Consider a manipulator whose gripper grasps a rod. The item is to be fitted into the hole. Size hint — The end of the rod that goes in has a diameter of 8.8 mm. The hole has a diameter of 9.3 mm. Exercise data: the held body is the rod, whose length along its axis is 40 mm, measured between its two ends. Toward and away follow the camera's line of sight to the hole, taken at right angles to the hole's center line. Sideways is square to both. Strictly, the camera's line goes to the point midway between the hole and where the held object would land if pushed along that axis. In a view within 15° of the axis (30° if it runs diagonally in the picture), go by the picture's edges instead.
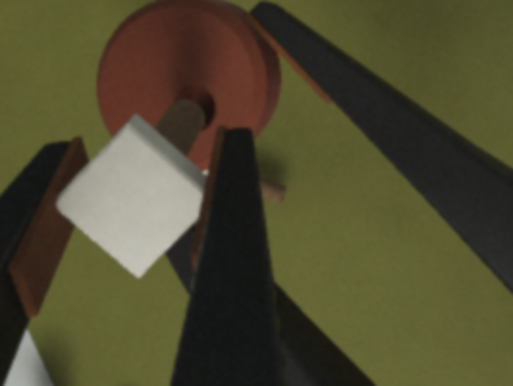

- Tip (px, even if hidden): (186, 116)
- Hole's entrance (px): (195, 108)
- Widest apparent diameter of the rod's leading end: 30 px
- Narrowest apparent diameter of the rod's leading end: 28 px
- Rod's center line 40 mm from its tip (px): (133, 202)
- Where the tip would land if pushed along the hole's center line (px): (192, 114)
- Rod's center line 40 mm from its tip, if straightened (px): (104, 154)
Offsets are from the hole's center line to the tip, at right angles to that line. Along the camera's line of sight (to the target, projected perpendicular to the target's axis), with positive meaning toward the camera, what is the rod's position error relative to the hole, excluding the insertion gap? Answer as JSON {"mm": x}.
{"mm": -1}
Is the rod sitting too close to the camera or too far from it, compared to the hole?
Too far
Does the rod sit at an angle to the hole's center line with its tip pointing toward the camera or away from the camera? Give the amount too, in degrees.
Away, 1°
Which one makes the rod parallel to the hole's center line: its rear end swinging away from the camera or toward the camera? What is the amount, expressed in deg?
Away, 1°
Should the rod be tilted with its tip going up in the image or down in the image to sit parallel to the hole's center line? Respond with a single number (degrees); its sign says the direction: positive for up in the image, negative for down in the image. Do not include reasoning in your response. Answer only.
-13
